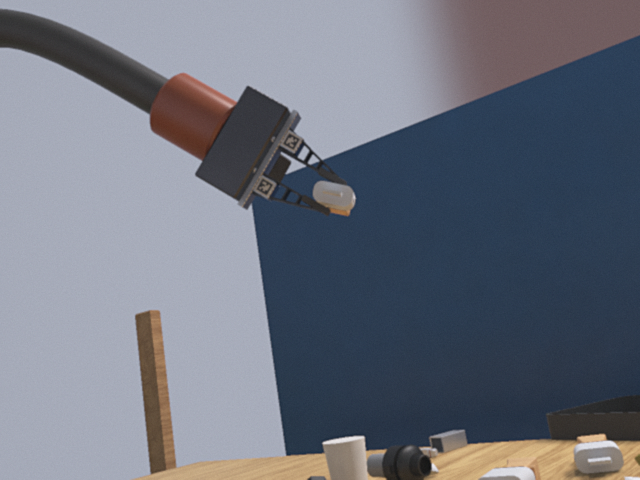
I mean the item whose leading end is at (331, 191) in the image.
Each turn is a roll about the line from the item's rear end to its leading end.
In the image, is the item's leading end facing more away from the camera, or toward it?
Toward
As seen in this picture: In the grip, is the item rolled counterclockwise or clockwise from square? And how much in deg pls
18 deg counterclockwise
